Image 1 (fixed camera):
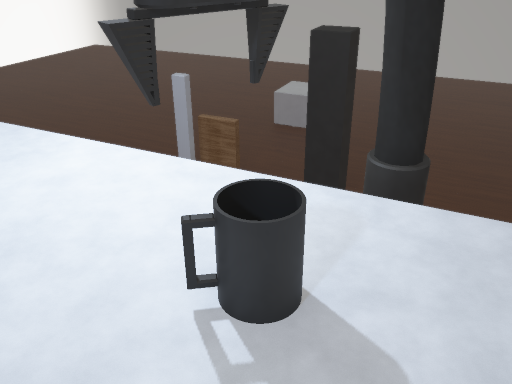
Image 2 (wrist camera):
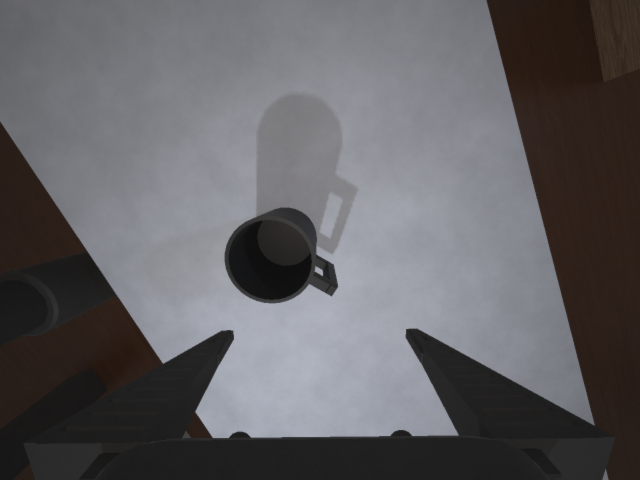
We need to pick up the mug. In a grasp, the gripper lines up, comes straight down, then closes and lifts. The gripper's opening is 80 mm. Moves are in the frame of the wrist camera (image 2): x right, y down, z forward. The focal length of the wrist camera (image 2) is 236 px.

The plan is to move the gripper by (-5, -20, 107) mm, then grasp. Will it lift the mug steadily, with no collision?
Yes
